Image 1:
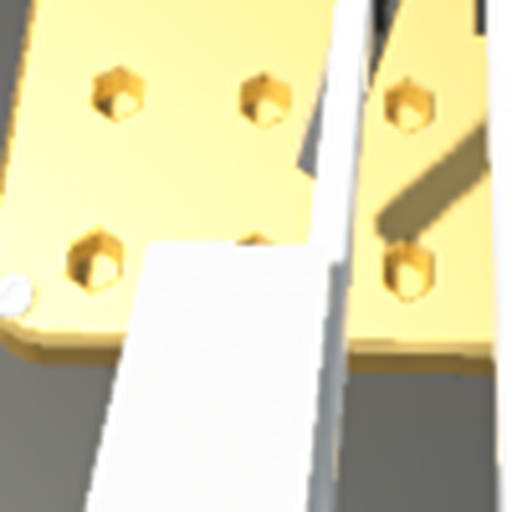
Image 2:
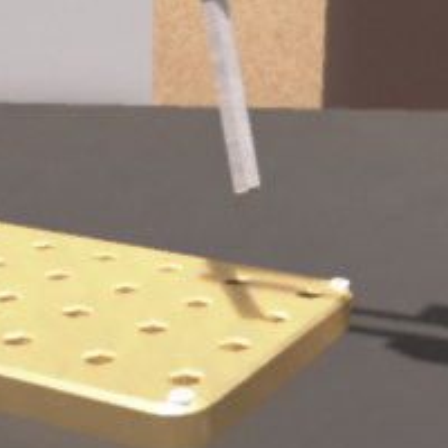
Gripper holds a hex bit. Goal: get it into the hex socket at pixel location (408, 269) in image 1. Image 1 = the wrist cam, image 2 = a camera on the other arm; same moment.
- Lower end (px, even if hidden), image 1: (317, 160)
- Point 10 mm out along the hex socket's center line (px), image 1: (416, 245)
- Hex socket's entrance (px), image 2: (274, 317)
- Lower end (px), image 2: (247, 190)
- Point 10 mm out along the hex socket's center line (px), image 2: (275, 283)
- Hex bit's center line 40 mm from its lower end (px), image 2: (219, 33)
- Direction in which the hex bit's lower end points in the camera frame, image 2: [0.17, 0.98, 0.03]
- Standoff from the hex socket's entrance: 39.4 mm
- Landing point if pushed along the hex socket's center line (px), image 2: (244, 336)
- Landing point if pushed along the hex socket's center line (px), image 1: (295, 264)
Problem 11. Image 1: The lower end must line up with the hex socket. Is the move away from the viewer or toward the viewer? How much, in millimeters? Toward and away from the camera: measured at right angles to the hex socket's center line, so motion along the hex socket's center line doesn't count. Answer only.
Away, 4.3 mm
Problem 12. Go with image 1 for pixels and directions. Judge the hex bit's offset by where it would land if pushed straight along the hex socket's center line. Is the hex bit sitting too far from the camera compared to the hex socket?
No
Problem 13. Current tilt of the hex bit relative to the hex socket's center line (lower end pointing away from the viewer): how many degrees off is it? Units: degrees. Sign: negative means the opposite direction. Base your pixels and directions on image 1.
-18
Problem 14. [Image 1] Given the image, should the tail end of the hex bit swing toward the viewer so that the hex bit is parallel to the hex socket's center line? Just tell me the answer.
Yes
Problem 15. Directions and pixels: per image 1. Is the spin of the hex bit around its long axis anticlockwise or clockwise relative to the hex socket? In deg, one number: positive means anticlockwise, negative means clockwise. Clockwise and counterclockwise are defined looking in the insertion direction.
-1
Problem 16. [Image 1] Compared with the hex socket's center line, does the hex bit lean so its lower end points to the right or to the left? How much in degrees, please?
Left, 3°
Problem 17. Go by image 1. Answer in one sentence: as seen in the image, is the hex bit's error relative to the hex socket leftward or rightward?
Its error is leftward.
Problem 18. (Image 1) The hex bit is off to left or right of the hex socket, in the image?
Left
